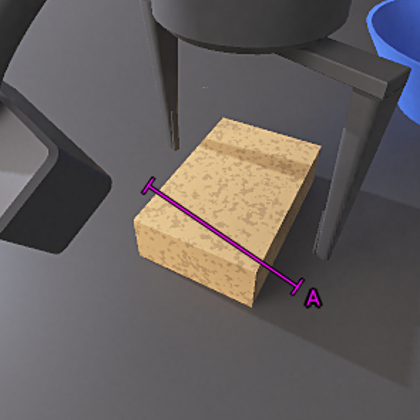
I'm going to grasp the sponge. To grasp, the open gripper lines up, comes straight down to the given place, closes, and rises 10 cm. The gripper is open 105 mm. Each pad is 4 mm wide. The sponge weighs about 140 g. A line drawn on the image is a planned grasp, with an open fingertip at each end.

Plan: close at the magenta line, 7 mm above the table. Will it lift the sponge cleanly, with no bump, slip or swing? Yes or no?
Yes
